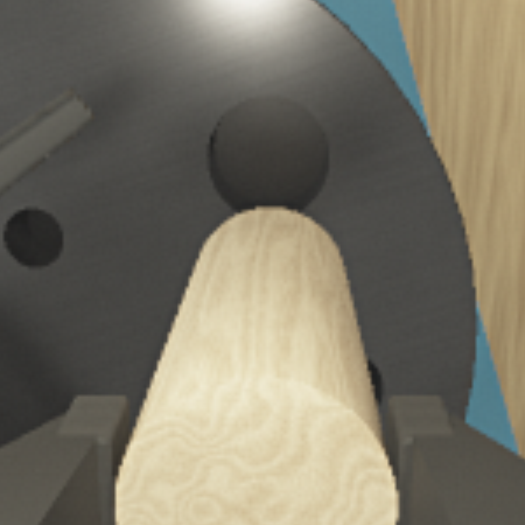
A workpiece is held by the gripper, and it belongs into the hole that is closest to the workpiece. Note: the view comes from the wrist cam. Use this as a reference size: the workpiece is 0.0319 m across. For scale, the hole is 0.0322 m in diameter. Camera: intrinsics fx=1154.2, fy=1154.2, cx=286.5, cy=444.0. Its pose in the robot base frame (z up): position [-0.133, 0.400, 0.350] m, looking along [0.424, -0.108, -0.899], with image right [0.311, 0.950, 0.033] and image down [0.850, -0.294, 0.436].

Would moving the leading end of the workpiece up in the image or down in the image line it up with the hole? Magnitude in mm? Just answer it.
up, 18.1 mm
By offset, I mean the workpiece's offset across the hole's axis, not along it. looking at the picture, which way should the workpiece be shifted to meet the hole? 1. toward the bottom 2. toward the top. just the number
2
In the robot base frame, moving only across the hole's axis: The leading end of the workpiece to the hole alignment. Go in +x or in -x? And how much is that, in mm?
-x, 17.5 mm
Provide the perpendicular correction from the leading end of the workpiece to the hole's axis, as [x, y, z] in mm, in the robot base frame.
[-17.5, 4.4, -1.9]
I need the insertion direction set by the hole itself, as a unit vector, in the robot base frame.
[0.11, 0.00, -0.99]
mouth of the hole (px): (268, 159)
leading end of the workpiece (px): (270, 283)
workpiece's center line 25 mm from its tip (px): (268, 311)
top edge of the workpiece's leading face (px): (270, 207)
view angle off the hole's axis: 6°
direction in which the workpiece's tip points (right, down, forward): [0.00, -0.34, 0.94]
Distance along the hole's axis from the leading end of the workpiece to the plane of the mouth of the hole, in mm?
Unclear when looking along the axis: about 66 to 98 mm. A side view would help.
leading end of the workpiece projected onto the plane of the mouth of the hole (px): (273, 228)
